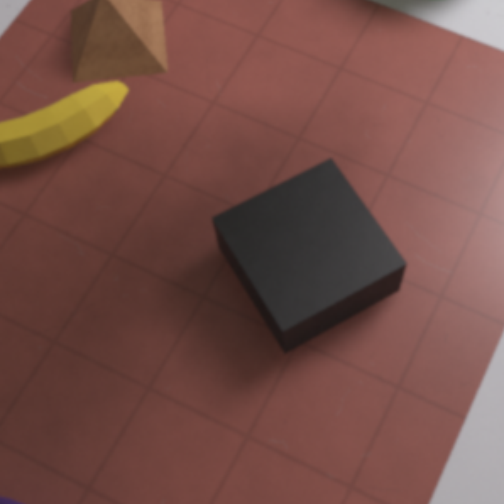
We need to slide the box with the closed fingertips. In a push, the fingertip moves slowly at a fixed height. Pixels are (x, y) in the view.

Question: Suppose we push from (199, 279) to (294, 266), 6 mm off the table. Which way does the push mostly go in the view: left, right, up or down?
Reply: right

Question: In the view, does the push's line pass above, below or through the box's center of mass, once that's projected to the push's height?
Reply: Through it

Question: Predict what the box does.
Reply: It slides along with almost no turn.
